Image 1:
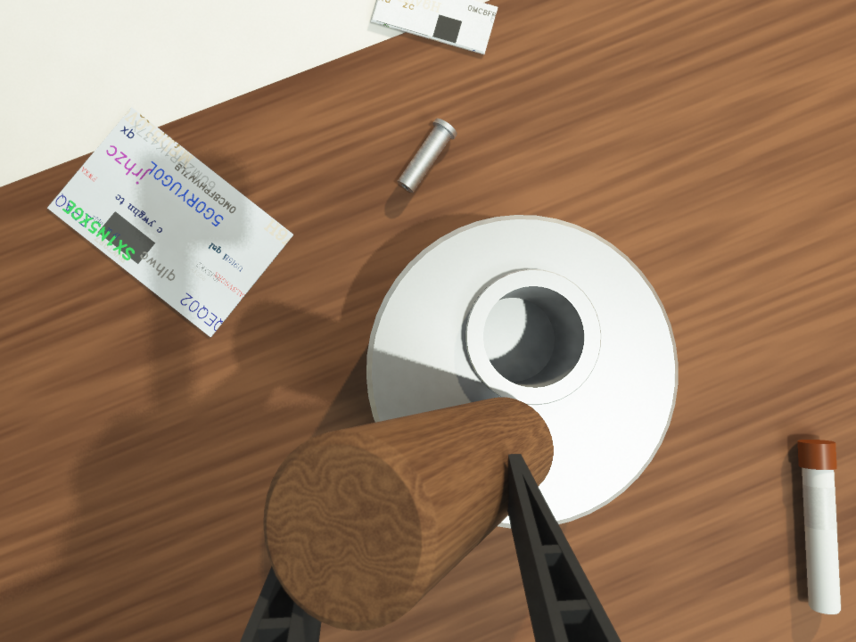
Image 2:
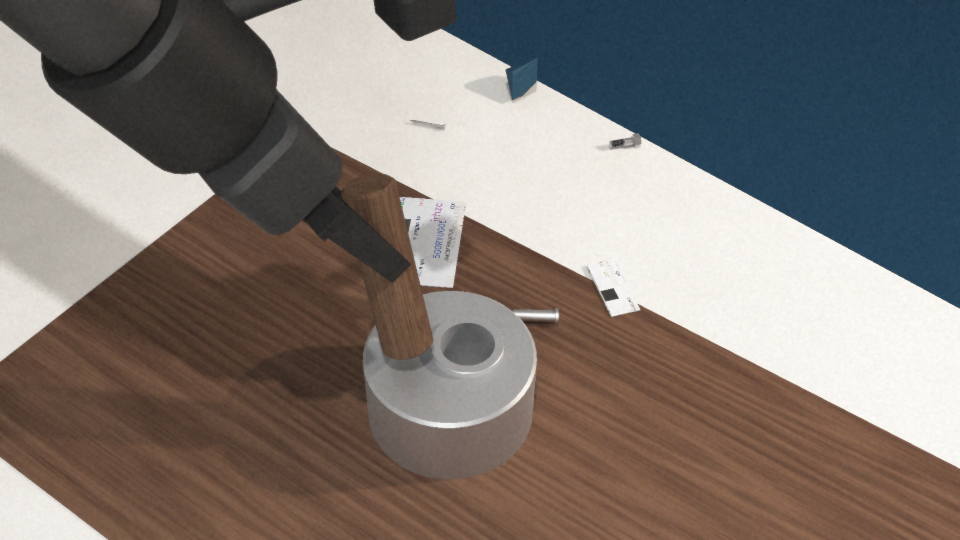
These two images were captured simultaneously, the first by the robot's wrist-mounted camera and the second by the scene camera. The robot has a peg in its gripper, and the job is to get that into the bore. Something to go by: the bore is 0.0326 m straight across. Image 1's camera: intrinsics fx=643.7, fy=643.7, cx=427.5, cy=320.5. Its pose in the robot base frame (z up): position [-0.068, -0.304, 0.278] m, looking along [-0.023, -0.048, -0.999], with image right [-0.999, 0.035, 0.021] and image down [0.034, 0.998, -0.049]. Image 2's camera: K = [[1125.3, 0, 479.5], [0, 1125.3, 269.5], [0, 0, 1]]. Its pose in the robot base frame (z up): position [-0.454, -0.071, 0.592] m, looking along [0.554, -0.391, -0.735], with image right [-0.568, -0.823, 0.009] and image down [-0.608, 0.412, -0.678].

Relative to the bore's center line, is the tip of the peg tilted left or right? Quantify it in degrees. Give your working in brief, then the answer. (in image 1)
Tip at (504, 446)
50 mm back along its center line: (453, 473)
If it were straight, that would be at (535, 478)
The difference has a component of 80.2 px left
At about 4.34 px/mm, that's 80.2 / 4.34 = 18.5 mm
Its back end leans asin(18.5 / 50) = 22° that way, so its tip points right
=> 22 degrees right

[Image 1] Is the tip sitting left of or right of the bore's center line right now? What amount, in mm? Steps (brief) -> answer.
Tip at (504, 446), bore at (533, 336)
Gap along the axis ≈ 8.2 mm
Pushed straight in, it lands at (501, 443)
Its miss has a component of 33.5 px left
Scale that way ≈ 3.12 px/mm
Offset = 33.5 / 3.12 = 10.7 mm
=> 10.7 mm left

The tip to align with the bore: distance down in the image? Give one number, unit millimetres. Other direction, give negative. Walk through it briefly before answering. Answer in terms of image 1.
Tip at (504, 446), bore at (533, 336)
Gap along the axis ≈ 8.2 mm
Pushed straight in, it lands at (501, 443)
Its miss has a component of 106.3 px down in the image
Scale that way ≈ 3.14 px/mm
Offset = 106.3 / 3.14 = 33.9 mm
=> -33.9

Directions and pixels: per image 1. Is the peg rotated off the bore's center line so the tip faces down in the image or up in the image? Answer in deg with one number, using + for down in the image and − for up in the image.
1

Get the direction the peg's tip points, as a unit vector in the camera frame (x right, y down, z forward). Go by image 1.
[0.35, 0.06, 0.93]

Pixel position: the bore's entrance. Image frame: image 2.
(467, 343)

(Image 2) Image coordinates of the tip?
(408, 347)

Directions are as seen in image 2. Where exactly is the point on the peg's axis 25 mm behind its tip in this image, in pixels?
(399, 310)

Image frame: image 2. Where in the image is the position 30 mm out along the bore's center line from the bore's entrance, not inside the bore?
(467, 310)

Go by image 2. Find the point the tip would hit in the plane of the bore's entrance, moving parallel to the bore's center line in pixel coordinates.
(408, 355)
